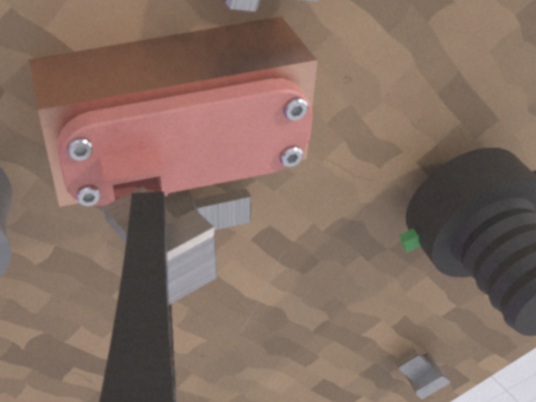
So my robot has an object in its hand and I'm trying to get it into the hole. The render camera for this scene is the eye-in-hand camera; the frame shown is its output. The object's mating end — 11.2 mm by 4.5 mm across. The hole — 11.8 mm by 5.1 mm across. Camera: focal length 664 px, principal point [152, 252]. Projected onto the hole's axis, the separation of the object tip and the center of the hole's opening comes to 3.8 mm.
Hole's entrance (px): [137, 188]
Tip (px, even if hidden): [123, 202]
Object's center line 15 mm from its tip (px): [156, 238]
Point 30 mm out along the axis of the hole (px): [165, 274]
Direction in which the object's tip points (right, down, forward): [-0.53, -0.58, 0.62]
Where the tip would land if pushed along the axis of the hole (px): [120, 192]
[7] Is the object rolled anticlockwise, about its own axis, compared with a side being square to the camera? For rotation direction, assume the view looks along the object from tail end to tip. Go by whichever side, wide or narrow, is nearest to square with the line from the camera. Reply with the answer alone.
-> No
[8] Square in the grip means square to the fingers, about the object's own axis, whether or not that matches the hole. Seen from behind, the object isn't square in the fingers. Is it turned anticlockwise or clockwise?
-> anticlockwise
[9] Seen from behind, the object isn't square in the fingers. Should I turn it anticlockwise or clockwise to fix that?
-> clockwise
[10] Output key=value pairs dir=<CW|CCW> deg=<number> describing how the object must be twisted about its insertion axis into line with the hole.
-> dir=CW deg=2.9
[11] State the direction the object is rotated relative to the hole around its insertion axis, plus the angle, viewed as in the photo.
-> counterclockwise, 2.9°
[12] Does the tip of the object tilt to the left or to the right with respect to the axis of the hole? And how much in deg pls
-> Left, 19.3°
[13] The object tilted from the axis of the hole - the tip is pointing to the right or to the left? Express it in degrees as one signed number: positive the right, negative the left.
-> -19.3
